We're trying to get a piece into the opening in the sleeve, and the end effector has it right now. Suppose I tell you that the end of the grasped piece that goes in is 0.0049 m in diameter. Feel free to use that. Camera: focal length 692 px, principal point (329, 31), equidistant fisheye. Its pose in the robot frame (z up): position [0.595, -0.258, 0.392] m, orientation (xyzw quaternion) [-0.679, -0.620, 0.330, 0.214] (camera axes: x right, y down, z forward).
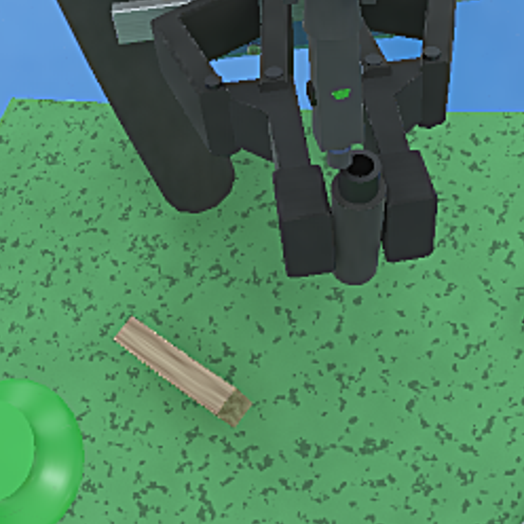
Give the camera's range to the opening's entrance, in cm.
13.1 cm

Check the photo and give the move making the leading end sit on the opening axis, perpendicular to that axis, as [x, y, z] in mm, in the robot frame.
[0.7, 3.8, -0.7]

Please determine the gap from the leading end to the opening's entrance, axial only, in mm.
0.5 mm

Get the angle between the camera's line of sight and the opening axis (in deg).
37°

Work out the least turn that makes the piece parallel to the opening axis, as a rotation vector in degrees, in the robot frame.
[-2, 9, -2]

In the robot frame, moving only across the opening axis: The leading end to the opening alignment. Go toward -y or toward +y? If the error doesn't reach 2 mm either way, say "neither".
+y

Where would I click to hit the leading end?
(339, 161)

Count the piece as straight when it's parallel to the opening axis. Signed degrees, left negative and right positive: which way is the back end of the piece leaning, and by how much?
-3°

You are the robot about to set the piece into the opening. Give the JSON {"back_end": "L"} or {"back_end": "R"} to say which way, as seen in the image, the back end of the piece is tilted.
{"back_end": "L"}

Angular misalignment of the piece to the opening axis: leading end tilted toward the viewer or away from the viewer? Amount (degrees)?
toward, 9°

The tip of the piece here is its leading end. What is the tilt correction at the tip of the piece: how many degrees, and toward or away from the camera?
9° away from the camera

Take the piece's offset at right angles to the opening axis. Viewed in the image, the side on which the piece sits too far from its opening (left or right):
Left

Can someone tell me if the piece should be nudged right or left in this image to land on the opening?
It should be nudged right.

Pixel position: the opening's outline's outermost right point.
(374, 165)

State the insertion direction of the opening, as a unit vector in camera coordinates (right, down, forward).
[0.00, 0.74, 0.67]

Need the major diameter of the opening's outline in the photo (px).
29 px

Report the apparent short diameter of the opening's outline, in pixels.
23 px

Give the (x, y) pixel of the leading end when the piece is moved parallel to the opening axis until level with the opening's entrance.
(339, 162)

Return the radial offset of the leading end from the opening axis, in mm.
3.9 mm
